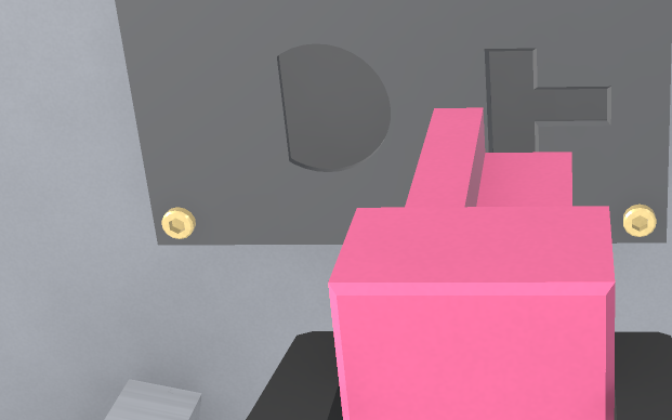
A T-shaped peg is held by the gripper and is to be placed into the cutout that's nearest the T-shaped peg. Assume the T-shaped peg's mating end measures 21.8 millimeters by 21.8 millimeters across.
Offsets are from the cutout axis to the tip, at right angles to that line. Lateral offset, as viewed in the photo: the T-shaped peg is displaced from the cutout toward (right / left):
Left

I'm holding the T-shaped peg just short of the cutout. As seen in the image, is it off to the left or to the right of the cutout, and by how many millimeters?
To the left, 7 mm

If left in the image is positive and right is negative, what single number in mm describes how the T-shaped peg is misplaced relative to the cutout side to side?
+7 mm

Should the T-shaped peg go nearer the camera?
No
